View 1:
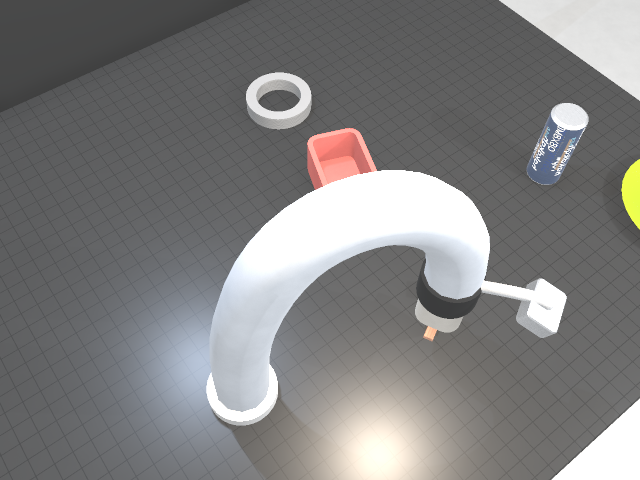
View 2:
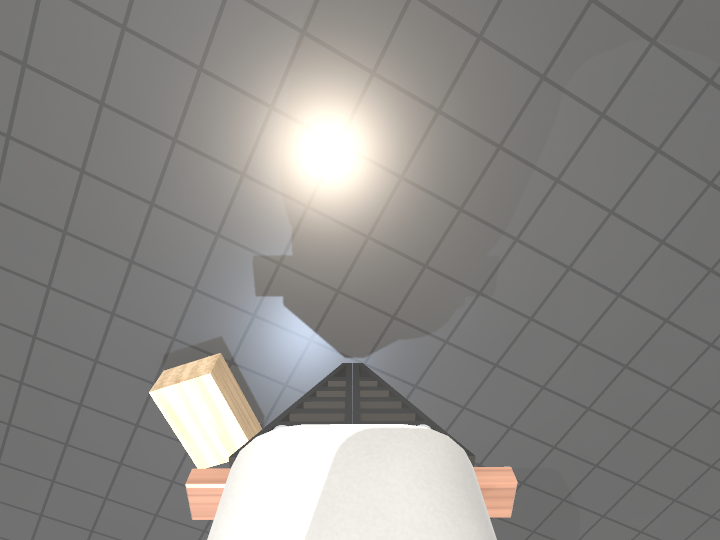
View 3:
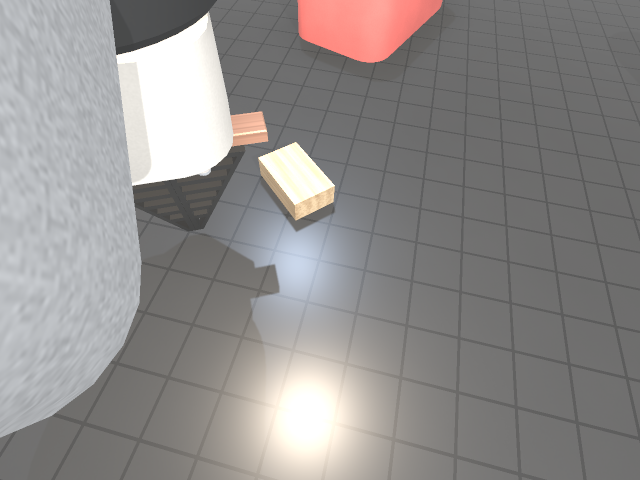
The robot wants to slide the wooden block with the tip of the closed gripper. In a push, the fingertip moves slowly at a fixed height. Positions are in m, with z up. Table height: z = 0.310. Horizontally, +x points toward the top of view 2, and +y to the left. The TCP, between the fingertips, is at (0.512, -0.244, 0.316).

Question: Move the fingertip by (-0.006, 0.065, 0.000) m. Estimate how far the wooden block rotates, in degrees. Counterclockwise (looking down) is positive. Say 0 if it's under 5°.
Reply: 45
